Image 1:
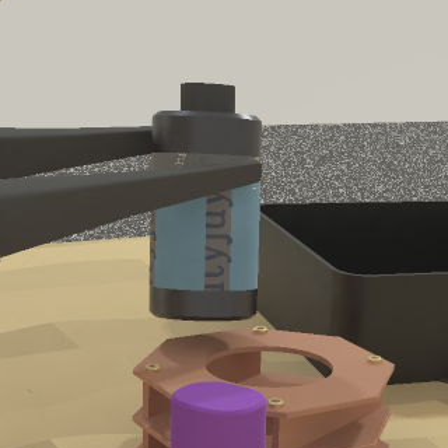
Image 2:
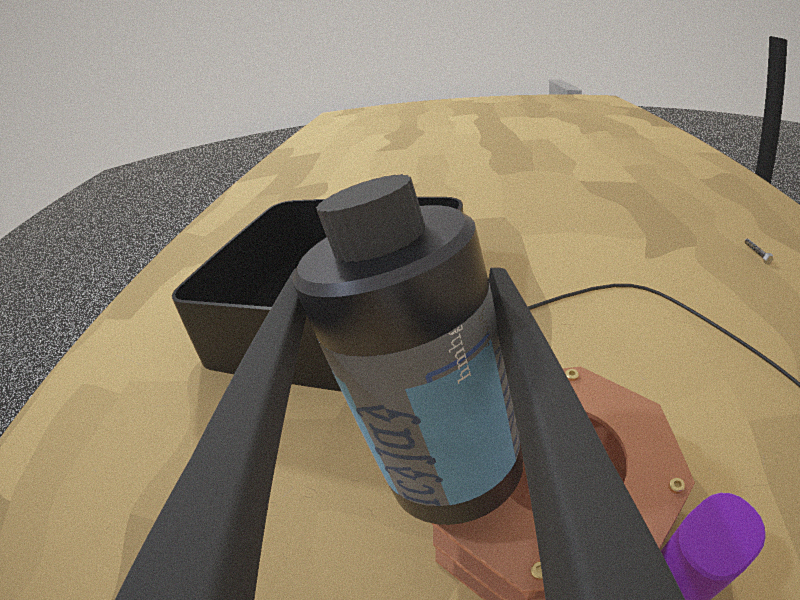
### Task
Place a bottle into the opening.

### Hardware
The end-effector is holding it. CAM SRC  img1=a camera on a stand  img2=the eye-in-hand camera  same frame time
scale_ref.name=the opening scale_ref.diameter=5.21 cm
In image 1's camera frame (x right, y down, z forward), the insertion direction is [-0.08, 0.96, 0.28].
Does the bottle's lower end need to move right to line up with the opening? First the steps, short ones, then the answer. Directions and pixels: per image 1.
Leading end at (203, 316), opening at (269, 365)
Gap along the axis ≈ 11.5 mm
Pushed straight in, it lands at (202, 341)
Its miss has a component of 67.7 px left
Scale that way ≈ 2.42 px/mm
Offset = 67.7 / 2.42 = 28.0 mm
So: yes

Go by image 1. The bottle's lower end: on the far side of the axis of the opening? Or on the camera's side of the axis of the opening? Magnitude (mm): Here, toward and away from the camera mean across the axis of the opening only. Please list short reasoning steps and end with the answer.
Image 1: leading end at (203, 316), opening at (269, 365)
Image 2: leading end at (457, 471), opening at (561, 457)
Let g be the gap along the axis, d the offset away from image 1's camera, and s the offset to the right in image 1
s ≈ -27.9 mm
In image 1 it looks 20.1 mm out along the axis: 0.95 g + 0.32 d + 0.01 s = 20.1
In image 2 it looks -32.7 mm across the axis (right is positive): -0.99 d + 0.13 s = -32.7
Solving: g = 11.6 mm, d = 29.4 mm
So: far side, 29.4 mm

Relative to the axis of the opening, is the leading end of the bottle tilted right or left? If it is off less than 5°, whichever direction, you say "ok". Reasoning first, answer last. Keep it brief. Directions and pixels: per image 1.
Leading end at (203, 316)
50 mm back along its center line: (205, 197)
If it were straight, that would be at (205, 200)
The difference has a component of 0.7 px left
At about 2.44 px/mm, that's 0.7 / 2.44 = 0.3 mm
Its top leans asin(0.3 / 50) = 0° that way
So: ok

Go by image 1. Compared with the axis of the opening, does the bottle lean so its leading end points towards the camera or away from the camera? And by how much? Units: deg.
towards, 11°
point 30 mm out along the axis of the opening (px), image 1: (272, 295)
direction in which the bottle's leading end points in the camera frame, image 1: [-0.04, 0.99, 0.10]
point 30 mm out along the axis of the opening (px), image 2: (573, 403)
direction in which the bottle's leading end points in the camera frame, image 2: [0.28, 0.85, 0.45]
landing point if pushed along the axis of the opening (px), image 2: (458, 489)

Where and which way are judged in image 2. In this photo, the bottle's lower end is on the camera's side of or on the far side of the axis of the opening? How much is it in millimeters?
camera's side, 17.9 mm

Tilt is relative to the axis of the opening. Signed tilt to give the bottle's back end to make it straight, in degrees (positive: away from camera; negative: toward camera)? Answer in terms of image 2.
-3°
